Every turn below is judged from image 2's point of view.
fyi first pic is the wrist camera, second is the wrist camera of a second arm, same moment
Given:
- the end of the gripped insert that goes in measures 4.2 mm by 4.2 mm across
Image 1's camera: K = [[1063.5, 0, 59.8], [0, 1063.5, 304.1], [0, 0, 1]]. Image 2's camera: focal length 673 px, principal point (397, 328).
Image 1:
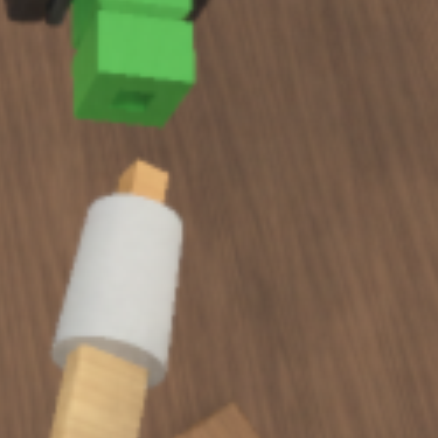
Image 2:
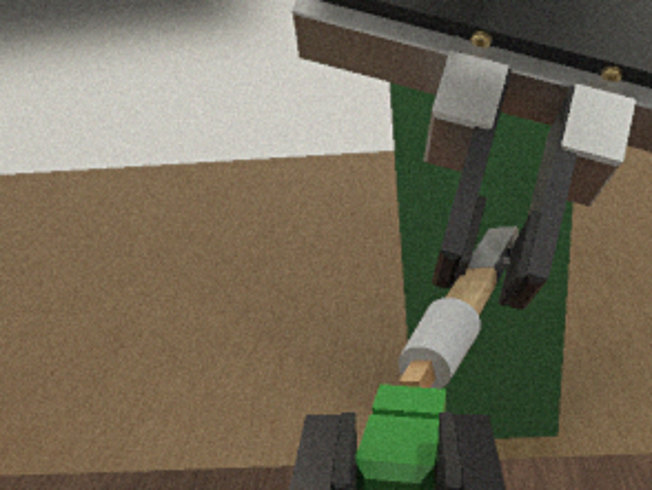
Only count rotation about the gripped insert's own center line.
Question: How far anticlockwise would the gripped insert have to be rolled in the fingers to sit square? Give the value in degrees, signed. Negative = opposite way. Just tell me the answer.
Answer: -26
